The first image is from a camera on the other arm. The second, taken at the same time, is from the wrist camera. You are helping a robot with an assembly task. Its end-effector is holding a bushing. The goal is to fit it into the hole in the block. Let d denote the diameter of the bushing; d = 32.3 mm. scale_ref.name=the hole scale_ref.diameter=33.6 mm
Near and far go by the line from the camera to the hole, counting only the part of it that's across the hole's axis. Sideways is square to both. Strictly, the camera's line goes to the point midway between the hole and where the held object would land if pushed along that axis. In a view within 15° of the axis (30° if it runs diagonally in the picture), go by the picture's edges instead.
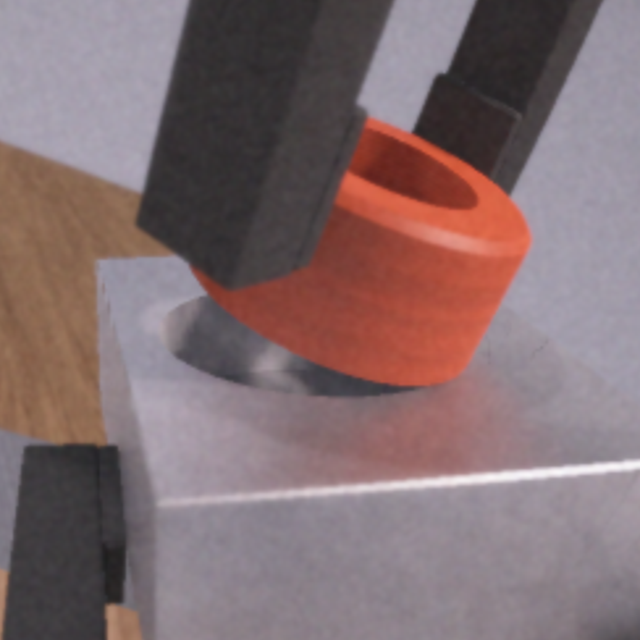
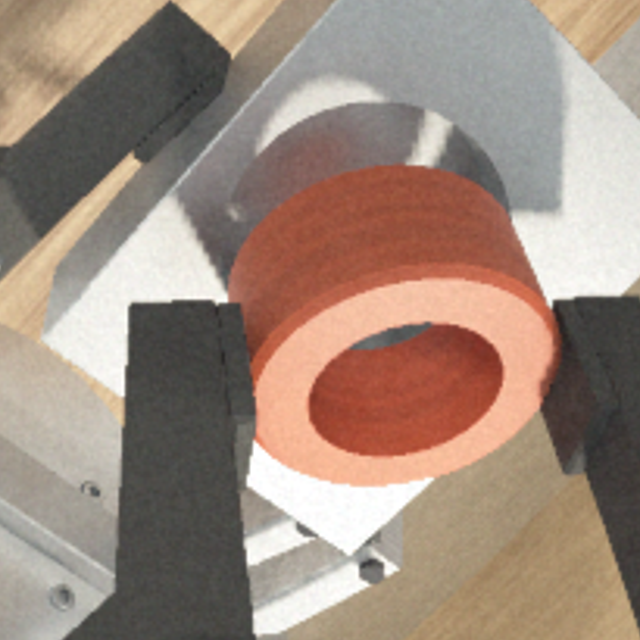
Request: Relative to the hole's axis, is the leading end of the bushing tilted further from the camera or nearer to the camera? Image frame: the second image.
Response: nearer
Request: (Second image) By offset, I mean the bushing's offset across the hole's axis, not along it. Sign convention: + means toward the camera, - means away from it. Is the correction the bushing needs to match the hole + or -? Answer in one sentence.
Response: The correction is +.
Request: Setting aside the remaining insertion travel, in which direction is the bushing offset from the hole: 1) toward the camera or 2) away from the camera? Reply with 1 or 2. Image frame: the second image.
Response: 2
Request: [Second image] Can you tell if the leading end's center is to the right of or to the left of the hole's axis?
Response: left
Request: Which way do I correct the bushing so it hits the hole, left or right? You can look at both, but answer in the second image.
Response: right
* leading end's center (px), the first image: [332, 289]
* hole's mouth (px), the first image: [312, 332]
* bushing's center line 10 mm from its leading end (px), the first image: [367, 206]
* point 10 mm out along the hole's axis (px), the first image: [318, 243]
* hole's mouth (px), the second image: [369, 248]
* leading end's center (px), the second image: [376, 286]
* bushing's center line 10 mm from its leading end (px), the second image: [395, 354]
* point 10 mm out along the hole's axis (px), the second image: [388, 284]
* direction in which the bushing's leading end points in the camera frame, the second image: [-0.02, -0.71, 0.71]
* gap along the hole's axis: 5.5 mm
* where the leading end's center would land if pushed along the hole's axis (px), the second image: [366, 266]
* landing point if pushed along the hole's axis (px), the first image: [328, 337]
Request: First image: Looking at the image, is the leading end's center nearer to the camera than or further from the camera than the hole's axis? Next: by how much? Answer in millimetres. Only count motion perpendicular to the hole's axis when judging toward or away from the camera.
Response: 1.3 mm nearer
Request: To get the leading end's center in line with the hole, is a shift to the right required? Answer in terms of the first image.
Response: no
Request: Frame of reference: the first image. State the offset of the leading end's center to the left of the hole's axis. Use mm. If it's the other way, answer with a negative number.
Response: -1.8
